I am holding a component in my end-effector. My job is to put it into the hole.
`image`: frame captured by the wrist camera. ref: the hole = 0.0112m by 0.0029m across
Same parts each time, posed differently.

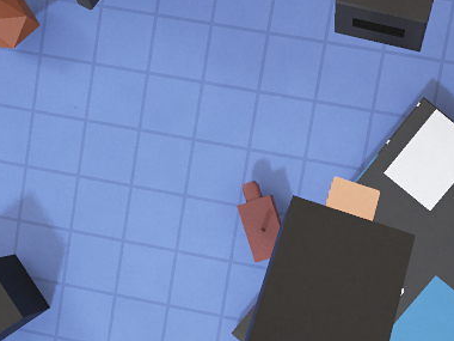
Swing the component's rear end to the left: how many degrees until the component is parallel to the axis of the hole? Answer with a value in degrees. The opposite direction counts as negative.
0.0

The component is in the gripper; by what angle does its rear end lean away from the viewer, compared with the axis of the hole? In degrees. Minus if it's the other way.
0.0

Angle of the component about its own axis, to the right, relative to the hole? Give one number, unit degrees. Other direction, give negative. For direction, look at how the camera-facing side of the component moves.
10.4

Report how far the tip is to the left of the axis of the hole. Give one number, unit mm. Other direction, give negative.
-4.6

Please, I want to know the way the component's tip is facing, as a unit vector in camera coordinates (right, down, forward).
[0.27, -0.91, 0.31]

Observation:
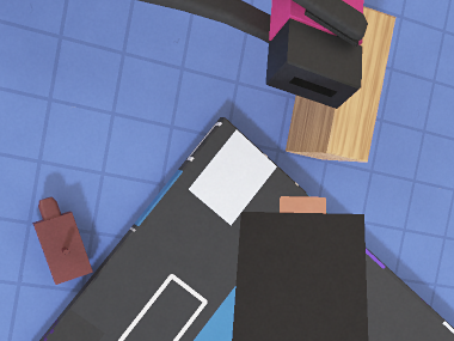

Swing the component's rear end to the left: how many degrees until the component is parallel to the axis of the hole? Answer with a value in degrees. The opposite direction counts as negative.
1.6

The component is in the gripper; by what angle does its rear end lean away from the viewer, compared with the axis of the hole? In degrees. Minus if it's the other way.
-10.2

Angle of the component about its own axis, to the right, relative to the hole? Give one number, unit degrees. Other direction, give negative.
-27.9

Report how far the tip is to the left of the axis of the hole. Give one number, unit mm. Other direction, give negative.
1.0

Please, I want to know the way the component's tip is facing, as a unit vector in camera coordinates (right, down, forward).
[0.01, -0.86, 0.52]

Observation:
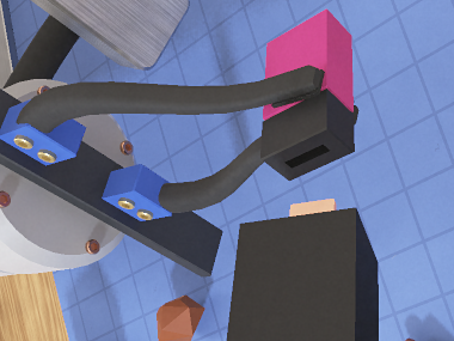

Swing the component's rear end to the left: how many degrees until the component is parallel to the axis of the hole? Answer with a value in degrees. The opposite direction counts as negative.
-1.8

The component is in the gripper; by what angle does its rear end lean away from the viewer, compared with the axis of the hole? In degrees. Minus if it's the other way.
-2.3

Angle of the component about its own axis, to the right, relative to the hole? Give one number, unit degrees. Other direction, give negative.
20.7

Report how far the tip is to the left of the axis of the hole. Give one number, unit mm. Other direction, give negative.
-1.5

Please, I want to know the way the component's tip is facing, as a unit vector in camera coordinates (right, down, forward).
[0.04, -0.83, 0.55]

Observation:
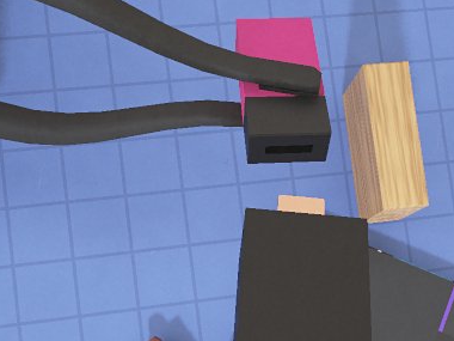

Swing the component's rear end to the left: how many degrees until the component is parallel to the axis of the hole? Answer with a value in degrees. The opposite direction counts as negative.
-7.8

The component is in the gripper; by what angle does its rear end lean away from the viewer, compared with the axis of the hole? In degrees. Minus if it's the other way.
-1.4

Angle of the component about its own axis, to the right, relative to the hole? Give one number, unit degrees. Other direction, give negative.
2.1

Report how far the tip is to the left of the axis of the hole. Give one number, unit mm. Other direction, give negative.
-1.1

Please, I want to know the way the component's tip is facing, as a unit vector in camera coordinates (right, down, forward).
[0.01, -0.86, 0.52]

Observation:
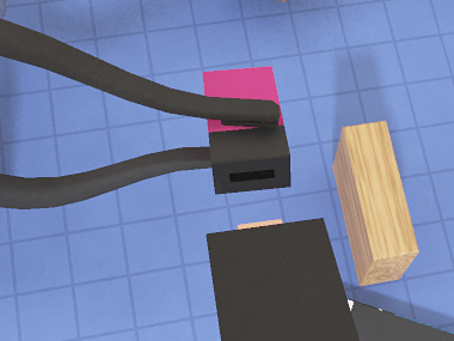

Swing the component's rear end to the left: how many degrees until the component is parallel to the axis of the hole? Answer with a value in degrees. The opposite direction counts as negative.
2.4

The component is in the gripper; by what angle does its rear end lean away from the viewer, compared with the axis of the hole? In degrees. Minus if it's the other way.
0.0

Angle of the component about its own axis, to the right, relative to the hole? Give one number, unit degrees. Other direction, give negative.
0.0

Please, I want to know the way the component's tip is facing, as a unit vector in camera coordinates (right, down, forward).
[-0.20, -0.73, 0.66]

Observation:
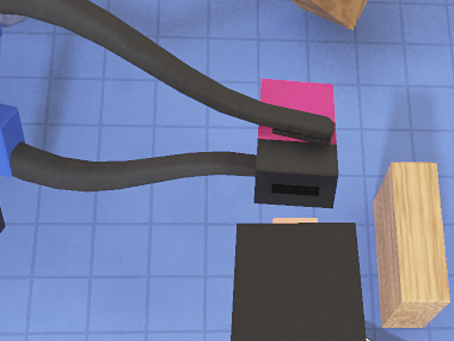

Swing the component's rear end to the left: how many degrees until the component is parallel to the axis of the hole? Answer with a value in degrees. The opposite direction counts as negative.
0.9

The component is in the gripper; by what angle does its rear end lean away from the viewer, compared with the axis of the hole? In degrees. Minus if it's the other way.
3.2

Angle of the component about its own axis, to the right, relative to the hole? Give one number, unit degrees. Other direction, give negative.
-4.6

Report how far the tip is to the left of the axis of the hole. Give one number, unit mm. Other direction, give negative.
0.0

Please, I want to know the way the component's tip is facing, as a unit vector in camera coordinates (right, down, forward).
[-0.03, -0.75, 0.66]

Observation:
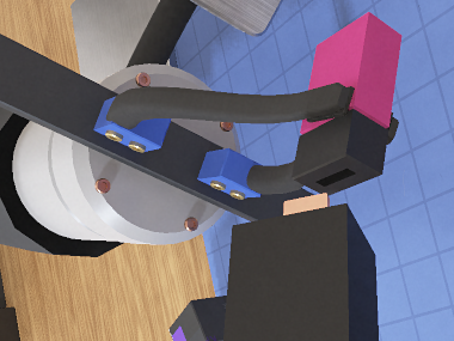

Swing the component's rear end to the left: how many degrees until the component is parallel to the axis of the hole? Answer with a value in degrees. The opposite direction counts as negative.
7.8

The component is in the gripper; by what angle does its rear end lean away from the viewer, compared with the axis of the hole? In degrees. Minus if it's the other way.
-9.8

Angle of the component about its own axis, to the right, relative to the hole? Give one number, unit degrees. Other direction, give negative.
30.2

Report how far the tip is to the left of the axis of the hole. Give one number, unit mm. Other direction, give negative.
5.5

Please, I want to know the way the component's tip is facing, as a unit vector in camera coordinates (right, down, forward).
[0.01, -0.86, 0.52]

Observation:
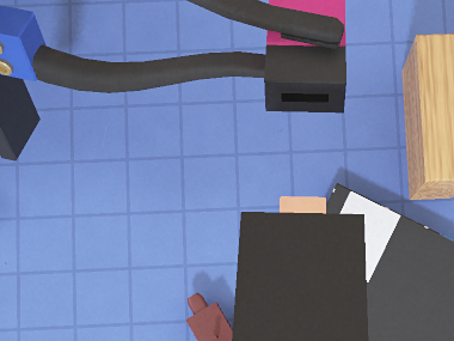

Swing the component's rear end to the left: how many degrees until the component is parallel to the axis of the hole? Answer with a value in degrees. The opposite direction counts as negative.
0.0

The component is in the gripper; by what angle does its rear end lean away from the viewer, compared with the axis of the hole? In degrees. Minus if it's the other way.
0.0

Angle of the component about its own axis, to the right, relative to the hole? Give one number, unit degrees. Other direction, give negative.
0.0

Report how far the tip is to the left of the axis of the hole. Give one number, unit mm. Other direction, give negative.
0.0

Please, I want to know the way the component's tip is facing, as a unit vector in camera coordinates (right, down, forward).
[0.01, -0.86, 0.52]
